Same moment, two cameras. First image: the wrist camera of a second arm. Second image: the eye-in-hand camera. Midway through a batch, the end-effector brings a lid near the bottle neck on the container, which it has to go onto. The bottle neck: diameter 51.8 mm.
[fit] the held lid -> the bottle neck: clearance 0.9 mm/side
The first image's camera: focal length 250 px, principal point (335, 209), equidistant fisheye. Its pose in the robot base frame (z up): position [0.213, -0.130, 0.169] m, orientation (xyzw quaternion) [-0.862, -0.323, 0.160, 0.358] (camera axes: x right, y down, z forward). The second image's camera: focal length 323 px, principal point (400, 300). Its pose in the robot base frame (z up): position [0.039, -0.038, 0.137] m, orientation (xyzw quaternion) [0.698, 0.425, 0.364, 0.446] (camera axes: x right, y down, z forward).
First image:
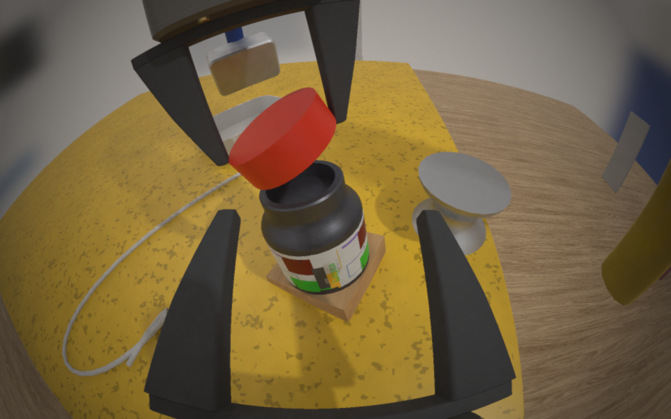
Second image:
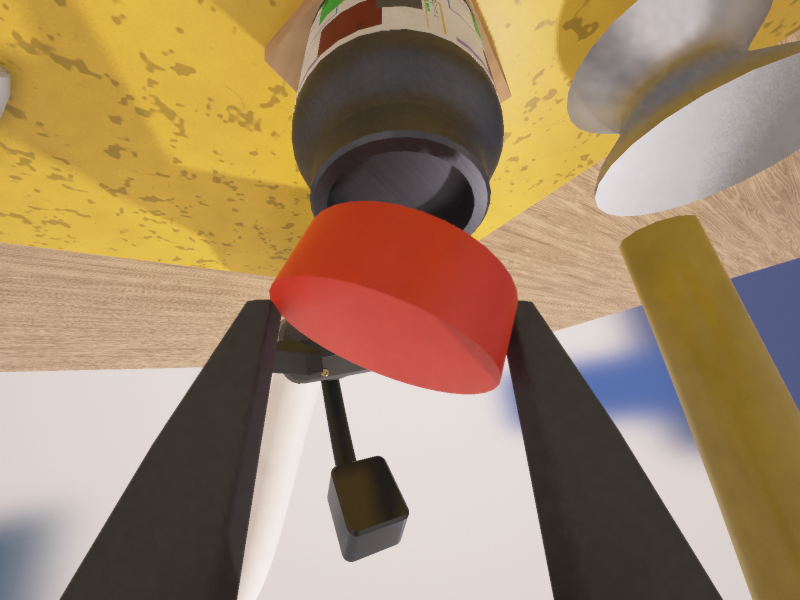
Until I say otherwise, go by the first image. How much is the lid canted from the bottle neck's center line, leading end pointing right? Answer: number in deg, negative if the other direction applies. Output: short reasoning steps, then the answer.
Leading end at (291, 148)
10 mm back along its center line: (279, 135)
If it were straight, that would be at (285, 131)
The difference has a component of 7.1 px left
At about 1.93 px/mm, that's 7.1 / 1.93 = 3.7 mm
Its rear end leans asin(3.7 / 10) = 22° that way, so its leading end points right
Answer: 22

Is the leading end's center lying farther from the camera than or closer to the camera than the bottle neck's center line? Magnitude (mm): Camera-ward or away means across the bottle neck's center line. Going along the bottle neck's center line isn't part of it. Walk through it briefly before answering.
The first image: leading end at (291, 148), bottle neck at (299, 181)
The second image: leading end at (406, 282), bottle neck at (400, 214)
Let g be the gap along the axis, d the offset away from the first image's camera, and s the offset to the right in the first image
s ≈ 1.1 mm
In the first image it looks 18.5 mm out along the axis: 0.87 g + 0.5 d = 18.5
In the second image it looks 17.6 mm out along the axis: 0.74 g - 0.66 d + 0.12 s = 17.6
Solving: g = 22.2 mm, d = -1.6 mm
Answer: 1.6 mm closer

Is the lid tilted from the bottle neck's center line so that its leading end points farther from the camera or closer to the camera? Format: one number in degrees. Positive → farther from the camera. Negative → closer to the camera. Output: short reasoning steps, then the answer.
Leading end at (291, 148)
10 mm back along its center line: (279, 135)
If it were straight, that would be at (285, 131)
The difference has a component of 0.3 px closer to the camera
At about 0.59 px/mm, that's 0.3 / 0.59 = 0.5 mm
Its rear end leans asin(0.5 / 10) = 3° that way, so its leading end points farther from the camera
Answer: 3
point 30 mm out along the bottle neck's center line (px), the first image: (284, 135)
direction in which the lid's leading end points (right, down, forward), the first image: [0.51, 0.56, 0.66]
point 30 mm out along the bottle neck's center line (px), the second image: (404, 305)
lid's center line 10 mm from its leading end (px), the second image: (393, 314)
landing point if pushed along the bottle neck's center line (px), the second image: (403, 218)
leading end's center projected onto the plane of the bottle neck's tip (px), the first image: (301, 182)

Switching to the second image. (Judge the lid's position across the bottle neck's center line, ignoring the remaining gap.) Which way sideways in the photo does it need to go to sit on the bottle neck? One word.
left

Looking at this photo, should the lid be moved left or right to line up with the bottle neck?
It should be moved left.

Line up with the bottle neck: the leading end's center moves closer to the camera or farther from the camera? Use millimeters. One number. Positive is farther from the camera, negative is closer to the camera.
-1.8

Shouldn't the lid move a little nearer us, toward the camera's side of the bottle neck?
Yes
